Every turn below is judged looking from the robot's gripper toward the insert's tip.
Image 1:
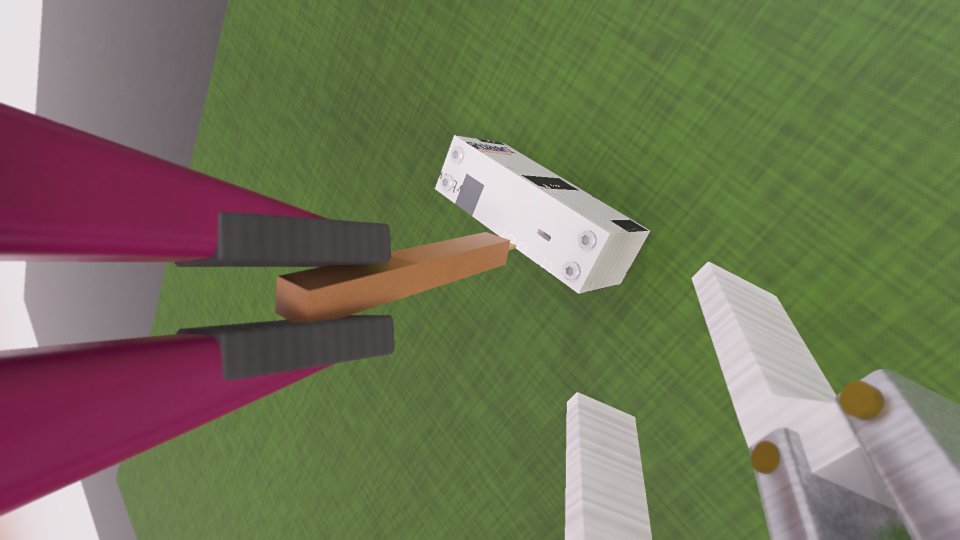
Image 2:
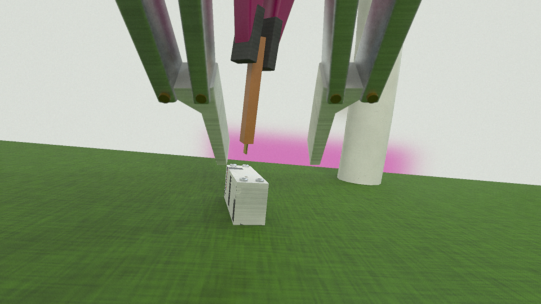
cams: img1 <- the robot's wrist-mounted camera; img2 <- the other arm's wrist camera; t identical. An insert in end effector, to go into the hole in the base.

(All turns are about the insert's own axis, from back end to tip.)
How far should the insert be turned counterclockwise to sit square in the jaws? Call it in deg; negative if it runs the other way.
21.0

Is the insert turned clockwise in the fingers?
Yes
